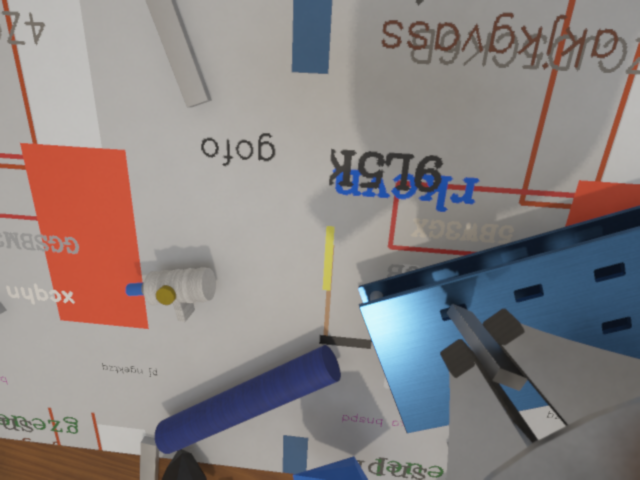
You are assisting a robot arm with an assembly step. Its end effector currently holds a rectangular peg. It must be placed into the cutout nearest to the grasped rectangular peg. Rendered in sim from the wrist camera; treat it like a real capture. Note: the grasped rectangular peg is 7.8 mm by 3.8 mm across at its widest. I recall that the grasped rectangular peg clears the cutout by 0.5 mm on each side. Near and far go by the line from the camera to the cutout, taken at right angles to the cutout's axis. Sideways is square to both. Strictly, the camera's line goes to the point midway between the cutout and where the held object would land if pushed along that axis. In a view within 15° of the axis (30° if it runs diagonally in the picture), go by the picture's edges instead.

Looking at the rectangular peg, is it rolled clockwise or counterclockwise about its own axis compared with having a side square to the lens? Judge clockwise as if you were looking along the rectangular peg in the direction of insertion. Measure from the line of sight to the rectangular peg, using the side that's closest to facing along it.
Counterclockwise
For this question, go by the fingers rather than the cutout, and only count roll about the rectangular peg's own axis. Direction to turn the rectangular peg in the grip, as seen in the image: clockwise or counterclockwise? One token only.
clockwise
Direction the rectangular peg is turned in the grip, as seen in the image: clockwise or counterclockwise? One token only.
counterclockwise
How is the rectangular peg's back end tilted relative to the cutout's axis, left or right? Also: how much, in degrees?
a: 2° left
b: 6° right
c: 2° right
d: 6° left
b
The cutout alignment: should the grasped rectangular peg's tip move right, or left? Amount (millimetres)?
Left, 1.6 mm
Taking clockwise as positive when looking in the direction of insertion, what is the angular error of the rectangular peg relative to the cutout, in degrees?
43°
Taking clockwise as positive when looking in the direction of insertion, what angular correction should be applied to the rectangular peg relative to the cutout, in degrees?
-43°
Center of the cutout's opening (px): (454, 312)
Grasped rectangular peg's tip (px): (459, 312)
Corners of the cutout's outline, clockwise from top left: (439, 309), (465, 302), (469, 315), (442, 321)
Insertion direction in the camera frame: [0.09, -0.33, 0.94]
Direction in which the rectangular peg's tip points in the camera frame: [0.00, -0.29, 0.96]
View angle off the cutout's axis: 34°
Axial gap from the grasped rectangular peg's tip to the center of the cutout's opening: 2.5 mm
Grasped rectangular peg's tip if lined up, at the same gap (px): (456, 316)
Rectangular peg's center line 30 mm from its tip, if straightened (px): (492, 376)
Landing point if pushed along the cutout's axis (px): (457, 308)
